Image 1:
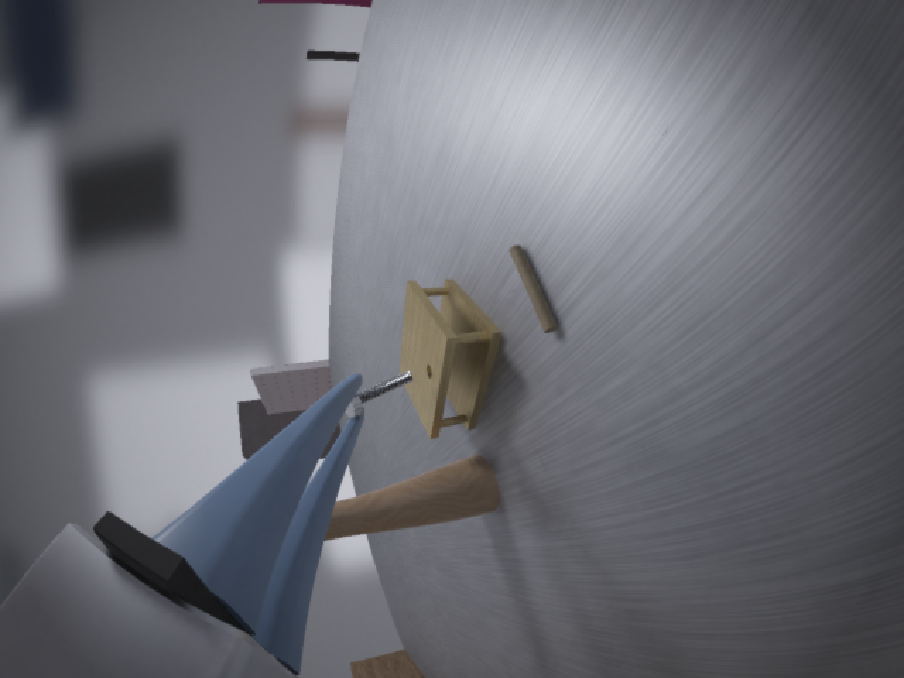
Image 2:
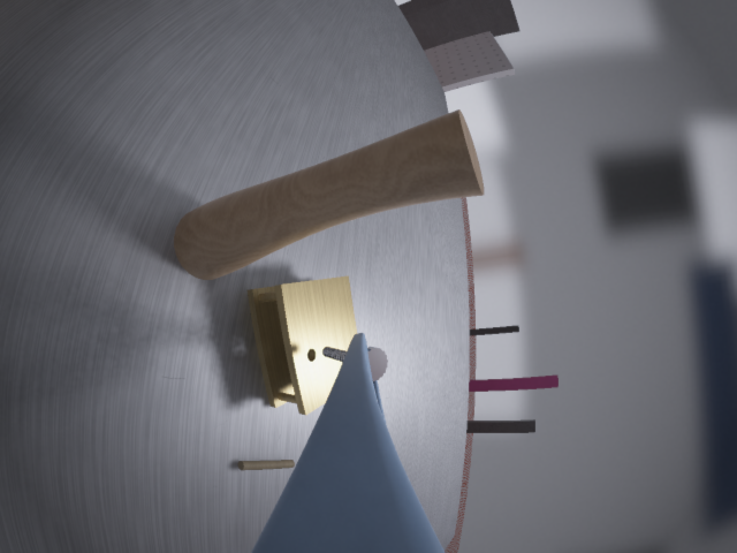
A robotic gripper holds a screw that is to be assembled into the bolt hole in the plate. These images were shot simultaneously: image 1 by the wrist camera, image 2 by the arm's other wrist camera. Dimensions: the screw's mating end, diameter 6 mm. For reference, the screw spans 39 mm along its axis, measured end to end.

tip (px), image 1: [410, 376]
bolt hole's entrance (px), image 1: [429, 371]
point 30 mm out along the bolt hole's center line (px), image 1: [373, 379]
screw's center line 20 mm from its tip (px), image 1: [378, 390]
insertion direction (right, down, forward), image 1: [0.91, -0.11, 0.41]
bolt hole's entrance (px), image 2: [311, 355]
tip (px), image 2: [326, 351]
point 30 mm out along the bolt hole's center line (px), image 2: [358, 356]
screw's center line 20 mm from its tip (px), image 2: [349, 357]
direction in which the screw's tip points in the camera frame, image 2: [-0.63, 0.06, 0.77]
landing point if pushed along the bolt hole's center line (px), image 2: [312, 351]
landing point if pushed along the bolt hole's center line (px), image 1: [428, 373]
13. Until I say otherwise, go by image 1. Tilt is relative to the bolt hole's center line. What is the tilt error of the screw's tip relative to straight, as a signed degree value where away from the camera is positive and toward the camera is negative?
+17°
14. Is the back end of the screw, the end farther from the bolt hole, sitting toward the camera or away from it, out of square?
Toward the camera
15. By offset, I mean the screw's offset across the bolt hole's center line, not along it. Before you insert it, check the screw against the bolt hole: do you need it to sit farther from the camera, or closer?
Closer
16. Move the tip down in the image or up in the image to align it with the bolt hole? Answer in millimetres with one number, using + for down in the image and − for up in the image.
-1.0
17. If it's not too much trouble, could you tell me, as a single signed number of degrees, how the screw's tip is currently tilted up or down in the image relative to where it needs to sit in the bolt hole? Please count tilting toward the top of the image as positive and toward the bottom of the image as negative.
+13°
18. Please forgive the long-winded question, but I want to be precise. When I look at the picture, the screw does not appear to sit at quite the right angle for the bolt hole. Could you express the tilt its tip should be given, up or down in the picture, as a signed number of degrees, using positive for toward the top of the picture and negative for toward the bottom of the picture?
-13°
